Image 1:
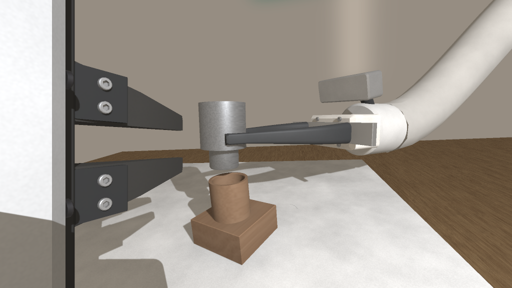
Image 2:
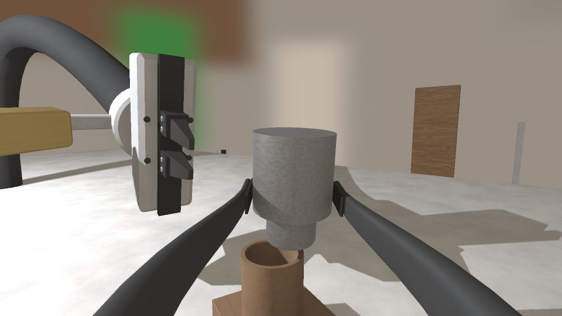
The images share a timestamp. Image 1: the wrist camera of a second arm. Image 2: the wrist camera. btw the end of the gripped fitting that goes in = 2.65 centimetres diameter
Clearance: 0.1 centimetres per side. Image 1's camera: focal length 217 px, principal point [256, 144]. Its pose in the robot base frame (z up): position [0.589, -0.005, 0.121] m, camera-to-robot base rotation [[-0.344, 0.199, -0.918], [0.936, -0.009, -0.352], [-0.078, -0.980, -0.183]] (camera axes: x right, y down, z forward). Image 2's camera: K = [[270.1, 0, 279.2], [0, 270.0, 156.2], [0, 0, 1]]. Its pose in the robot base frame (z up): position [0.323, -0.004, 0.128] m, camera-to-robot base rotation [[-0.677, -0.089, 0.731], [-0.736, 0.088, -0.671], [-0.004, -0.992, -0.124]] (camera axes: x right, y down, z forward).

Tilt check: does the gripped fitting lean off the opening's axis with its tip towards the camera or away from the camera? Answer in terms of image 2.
away
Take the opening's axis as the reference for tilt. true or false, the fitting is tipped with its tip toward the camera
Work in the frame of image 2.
false
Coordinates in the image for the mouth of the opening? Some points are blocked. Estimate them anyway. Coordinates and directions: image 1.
[228, 178]
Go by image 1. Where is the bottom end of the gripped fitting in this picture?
[224, 166]
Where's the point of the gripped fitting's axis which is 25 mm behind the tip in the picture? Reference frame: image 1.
[223, 139]
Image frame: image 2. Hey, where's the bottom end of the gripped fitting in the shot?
[290, 237]
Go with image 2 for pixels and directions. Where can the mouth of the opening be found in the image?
[272, 251]
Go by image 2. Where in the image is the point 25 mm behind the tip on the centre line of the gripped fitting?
[292, 193]
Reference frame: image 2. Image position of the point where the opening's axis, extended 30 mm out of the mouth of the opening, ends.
[271, 198]
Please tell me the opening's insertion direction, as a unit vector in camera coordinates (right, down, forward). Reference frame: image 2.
[0.00, 0.99, 0.12]
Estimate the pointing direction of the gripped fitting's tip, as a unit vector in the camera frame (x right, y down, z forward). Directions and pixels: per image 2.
[-0.03, 0.98, 0.21]
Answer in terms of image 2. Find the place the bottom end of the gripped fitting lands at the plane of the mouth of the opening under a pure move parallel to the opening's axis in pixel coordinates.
[290, 252]
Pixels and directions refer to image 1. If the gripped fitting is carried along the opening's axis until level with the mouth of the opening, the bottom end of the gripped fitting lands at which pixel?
[225, 175]
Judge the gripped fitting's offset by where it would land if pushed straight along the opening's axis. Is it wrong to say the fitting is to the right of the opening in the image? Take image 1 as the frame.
Yes
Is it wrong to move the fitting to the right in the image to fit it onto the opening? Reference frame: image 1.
No
